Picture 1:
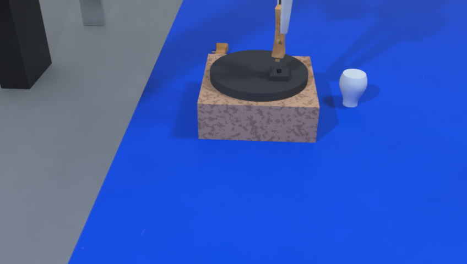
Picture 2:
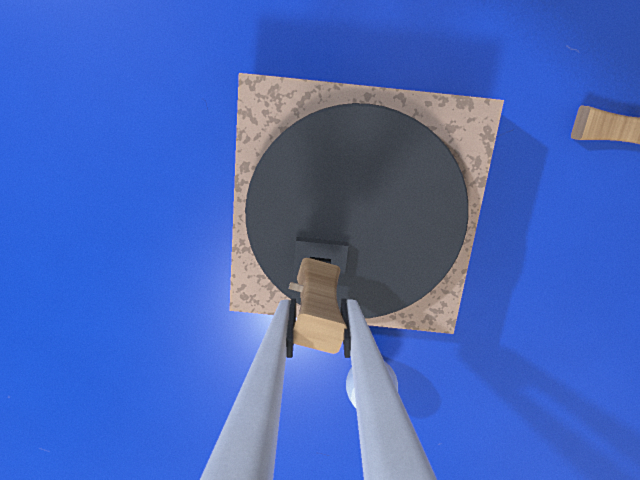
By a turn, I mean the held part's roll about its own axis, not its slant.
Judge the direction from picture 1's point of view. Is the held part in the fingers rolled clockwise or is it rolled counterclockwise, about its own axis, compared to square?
clockwise
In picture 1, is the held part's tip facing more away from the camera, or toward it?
away
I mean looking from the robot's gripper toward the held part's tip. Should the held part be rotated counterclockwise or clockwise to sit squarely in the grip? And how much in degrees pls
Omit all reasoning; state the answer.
counterclockwise, 16 deg
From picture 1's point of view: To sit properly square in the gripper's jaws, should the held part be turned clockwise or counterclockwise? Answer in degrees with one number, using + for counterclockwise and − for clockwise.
16
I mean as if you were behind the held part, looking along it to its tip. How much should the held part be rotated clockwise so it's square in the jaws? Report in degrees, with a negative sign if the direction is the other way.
-16
